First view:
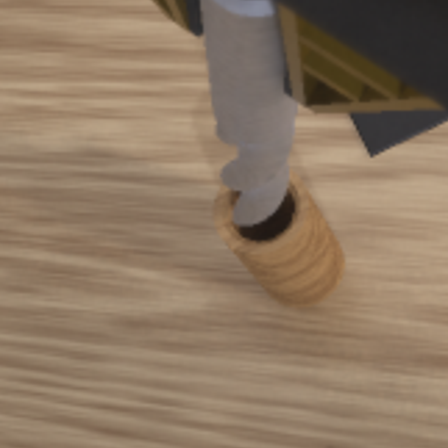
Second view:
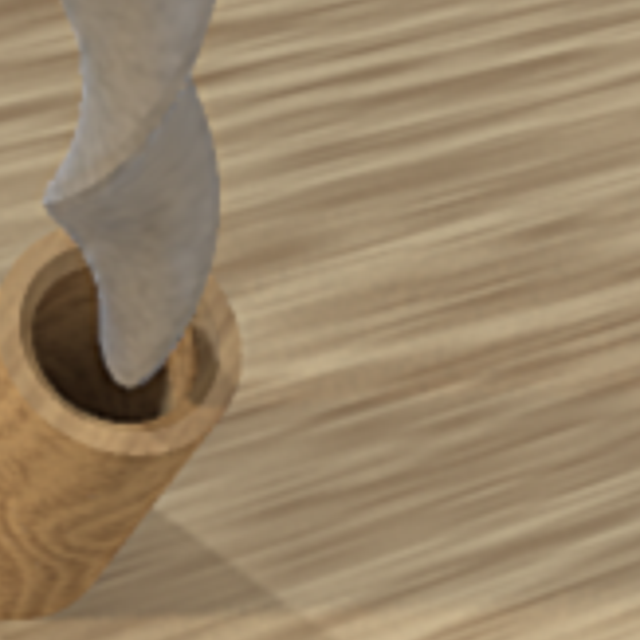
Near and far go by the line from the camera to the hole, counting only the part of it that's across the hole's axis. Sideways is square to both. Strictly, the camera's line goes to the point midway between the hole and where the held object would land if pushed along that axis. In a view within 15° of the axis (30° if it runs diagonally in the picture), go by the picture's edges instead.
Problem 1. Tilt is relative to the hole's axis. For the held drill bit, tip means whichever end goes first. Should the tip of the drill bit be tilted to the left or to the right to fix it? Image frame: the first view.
The tip should be tilted to the right.
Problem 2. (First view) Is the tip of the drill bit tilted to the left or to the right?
The tip is tilted to the left.
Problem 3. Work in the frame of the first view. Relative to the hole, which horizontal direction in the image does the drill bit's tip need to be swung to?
Right
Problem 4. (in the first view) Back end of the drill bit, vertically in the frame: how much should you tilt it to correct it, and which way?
10°, up
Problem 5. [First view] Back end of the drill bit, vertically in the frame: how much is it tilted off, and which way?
10°, down
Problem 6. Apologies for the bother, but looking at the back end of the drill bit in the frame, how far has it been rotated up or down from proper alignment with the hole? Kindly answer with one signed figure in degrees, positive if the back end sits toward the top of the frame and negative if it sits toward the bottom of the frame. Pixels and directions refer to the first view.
-10°
